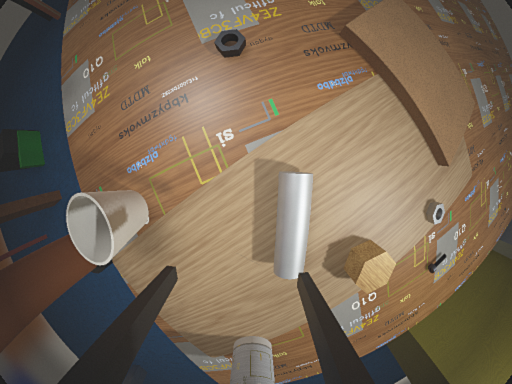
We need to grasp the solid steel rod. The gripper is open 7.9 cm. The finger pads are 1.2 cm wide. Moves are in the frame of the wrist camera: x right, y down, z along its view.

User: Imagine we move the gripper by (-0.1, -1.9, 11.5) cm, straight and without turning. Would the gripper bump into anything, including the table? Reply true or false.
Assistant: true
